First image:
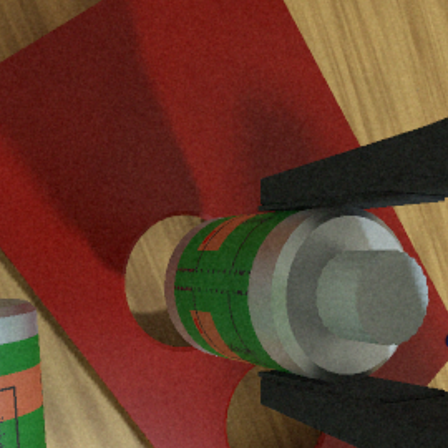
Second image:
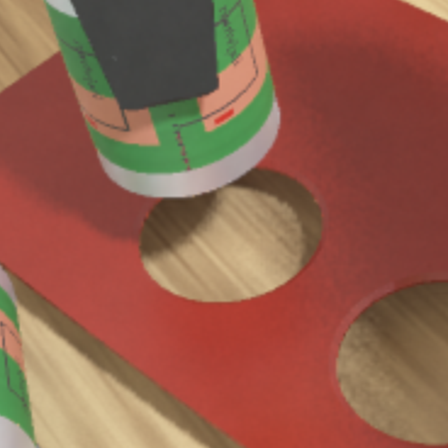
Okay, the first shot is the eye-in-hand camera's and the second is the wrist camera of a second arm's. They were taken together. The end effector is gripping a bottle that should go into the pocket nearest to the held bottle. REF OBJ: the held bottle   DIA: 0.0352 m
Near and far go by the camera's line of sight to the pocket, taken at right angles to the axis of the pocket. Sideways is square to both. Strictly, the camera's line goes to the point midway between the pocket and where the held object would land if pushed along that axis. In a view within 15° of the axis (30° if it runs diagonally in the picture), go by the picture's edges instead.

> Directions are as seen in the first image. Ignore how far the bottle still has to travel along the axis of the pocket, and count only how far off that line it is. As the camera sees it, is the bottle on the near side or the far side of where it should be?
the near side
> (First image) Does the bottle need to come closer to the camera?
No.
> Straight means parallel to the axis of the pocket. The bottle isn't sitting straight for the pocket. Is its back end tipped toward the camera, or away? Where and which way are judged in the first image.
Toward
